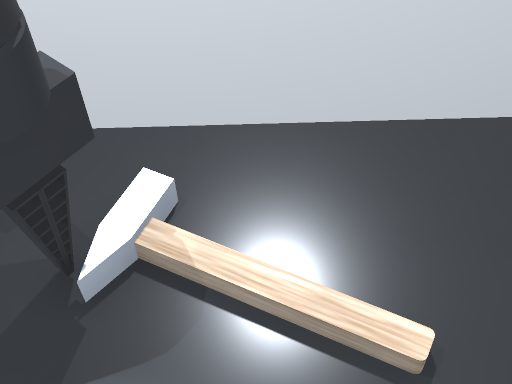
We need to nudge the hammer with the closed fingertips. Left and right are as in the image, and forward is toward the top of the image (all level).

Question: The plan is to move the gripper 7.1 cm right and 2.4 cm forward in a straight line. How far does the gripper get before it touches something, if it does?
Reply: About 1.3 cm
